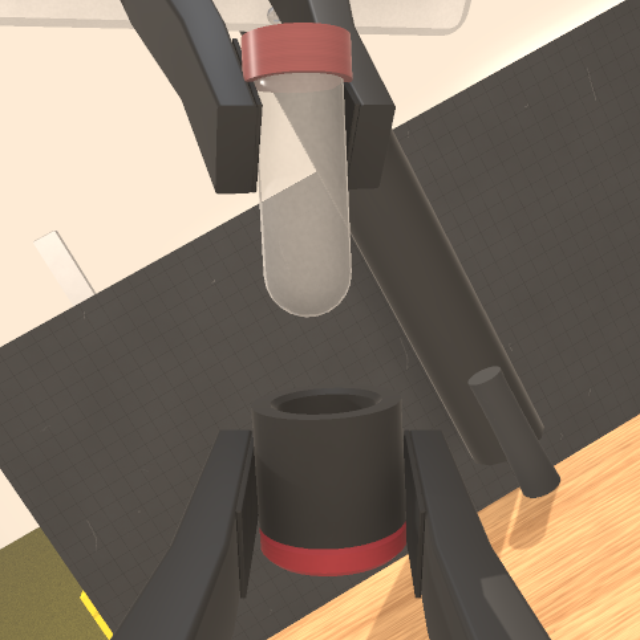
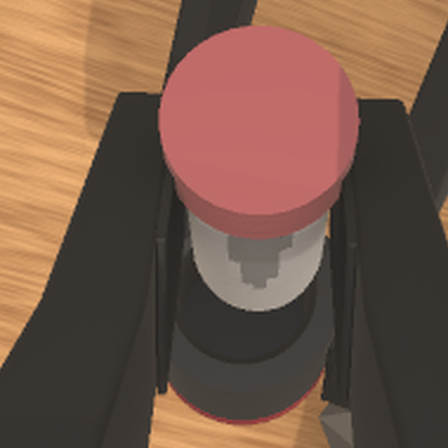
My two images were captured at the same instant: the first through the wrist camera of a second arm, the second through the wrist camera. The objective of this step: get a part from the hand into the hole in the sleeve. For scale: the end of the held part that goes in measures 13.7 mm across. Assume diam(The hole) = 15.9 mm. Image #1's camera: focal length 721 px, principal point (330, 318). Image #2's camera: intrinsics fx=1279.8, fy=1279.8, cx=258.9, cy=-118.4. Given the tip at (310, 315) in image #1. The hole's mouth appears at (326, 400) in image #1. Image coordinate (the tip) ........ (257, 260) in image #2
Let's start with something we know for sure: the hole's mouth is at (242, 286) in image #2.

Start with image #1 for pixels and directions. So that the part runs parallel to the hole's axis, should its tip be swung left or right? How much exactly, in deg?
0°
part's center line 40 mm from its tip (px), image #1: (296, 51)
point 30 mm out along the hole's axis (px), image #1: (315, 209)
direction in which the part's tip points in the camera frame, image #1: [0.05, 0.99, 0.12]
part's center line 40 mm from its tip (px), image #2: (259, 124)
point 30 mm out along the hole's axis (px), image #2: (242, 208)
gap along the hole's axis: 14 mm
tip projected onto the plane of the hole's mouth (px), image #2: (256, 291)
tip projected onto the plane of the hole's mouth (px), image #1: (314, 400)

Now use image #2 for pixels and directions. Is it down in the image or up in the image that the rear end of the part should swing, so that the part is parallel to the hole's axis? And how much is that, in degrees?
0°
